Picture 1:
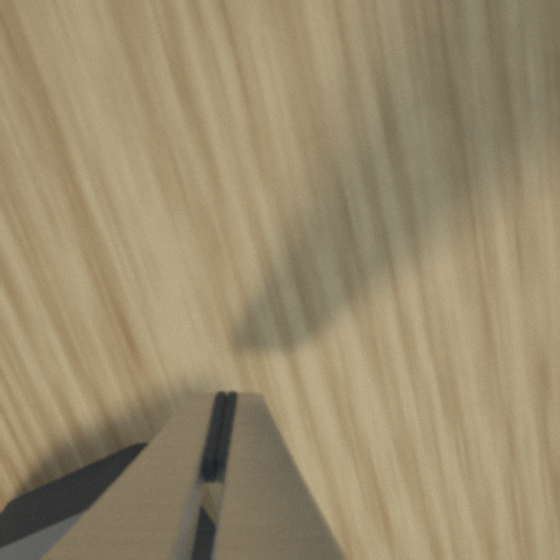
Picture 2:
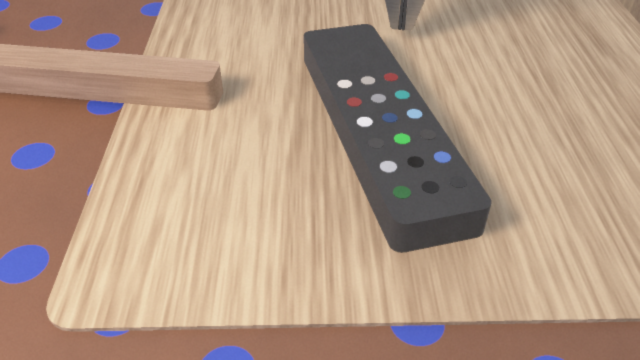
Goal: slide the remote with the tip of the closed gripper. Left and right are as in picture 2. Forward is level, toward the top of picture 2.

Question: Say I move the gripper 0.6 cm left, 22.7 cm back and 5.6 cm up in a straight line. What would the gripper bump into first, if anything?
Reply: Nothing
